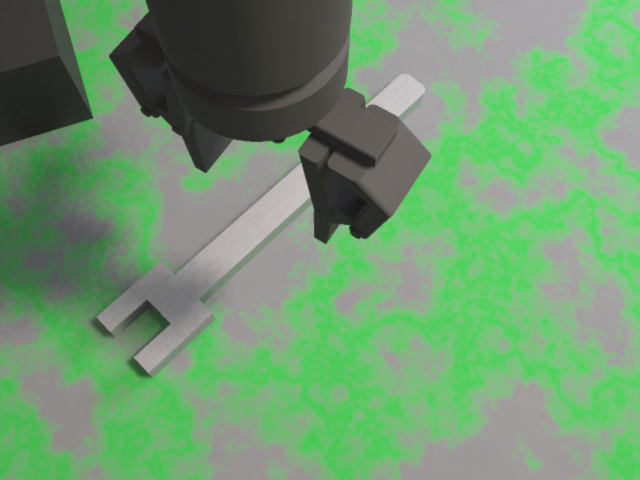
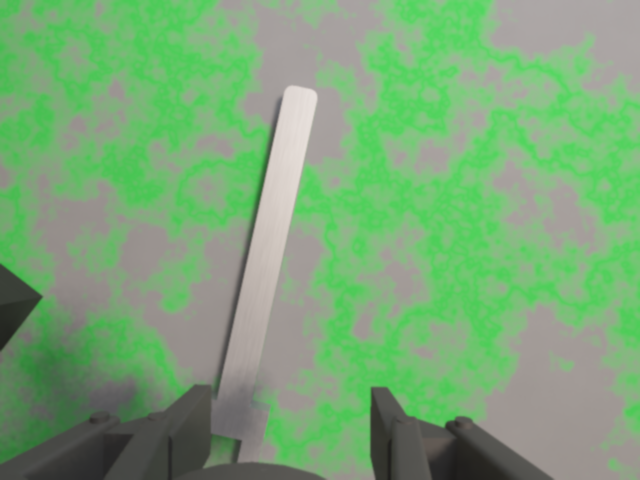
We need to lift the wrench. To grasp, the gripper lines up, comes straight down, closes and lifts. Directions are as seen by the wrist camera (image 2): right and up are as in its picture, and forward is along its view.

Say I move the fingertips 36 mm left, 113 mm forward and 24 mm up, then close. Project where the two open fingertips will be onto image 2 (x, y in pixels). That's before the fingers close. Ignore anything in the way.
[201, 300] and [289, 301]

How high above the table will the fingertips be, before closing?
8 mm

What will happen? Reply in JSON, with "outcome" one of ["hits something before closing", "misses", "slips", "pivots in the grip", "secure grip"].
{"outcome": "secure grip"}
